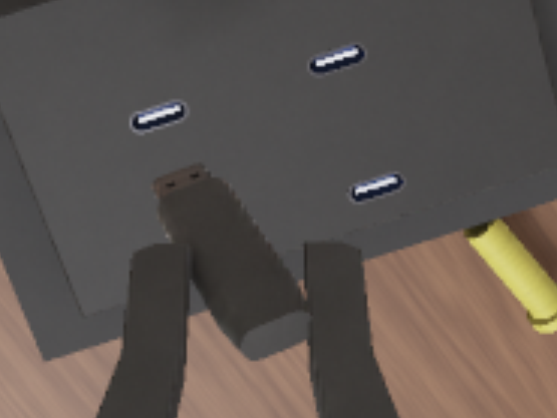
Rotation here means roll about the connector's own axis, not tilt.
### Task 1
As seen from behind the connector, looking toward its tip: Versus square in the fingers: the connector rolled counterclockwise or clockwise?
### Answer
counterclockwise

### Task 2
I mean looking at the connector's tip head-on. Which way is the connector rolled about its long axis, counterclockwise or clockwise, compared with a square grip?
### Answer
clockwise
